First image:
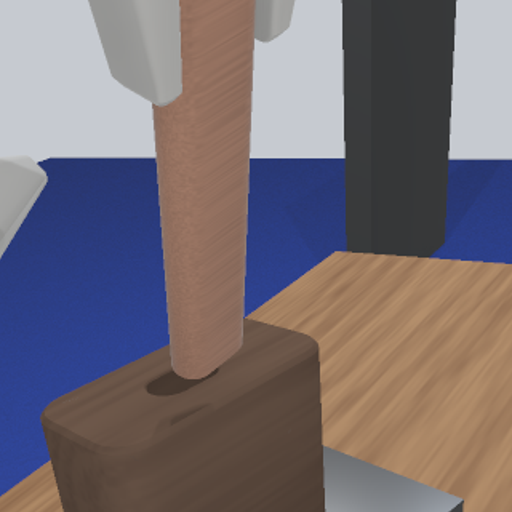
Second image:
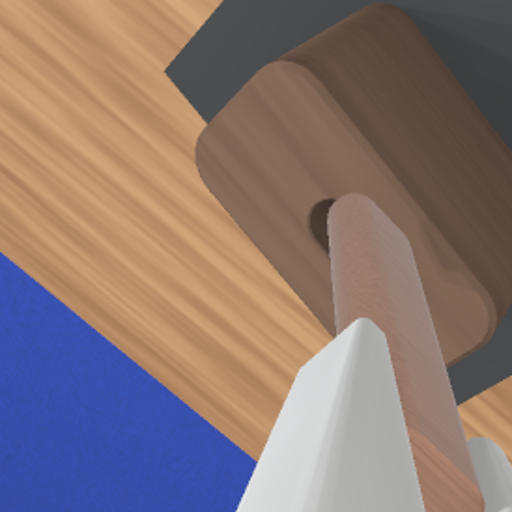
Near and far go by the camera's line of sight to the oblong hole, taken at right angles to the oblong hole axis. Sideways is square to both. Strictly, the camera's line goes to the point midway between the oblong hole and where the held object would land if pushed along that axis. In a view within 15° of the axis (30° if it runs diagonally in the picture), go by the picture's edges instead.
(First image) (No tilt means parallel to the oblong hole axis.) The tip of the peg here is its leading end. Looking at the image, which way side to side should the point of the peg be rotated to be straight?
Right
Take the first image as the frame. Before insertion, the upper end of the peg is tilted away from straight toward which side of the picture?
Right
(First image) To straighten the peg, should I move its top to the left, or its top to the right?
Top to the left
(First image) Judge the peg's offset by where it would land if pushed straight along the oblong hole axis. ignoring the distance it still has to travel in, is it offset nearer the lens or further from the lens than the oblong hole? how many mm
nearer the lens, 6.7 mm
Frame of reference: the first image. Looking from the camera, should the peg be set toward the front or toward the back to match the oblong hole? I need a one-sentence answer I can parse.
It should be set toward the back.
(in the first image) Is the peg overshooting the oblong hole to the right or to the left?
right
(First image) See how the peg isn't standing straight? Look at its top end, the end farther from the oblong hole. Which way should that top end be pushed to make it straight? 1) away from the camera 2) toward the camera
1
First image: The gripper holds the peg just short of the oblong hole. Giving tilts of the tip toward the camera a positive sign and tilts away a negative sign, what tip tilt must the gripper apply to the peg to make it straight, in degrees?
+25°
